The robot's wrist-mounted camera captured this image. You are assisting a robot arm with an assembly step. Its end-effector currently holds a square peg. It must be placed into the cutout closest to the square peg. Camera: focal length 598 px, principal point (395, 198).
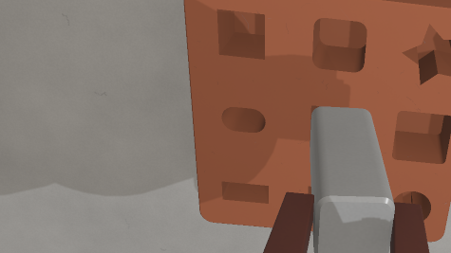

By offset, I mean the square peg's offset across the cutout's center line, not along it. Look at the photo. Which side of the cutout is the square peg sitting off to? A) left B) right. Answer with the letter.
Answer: B
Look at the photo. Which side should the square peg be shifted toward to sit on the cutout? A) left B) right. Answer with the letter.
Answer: A
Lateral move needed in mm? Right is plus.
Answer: -6.2 mm
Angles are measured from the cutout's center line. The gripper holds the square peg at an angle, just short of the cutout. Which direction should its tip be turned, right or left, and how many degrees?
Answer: Right, 7 degrees
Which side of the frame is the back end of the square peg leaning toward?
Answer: Right
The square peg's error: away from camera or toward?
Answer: Away from the camera.
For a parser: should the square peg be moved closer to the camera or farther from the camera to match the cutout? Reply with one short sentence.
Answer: It should be moved closer to the camera.
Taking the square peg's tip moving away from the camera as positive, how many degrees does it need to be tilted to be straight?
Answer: -3°
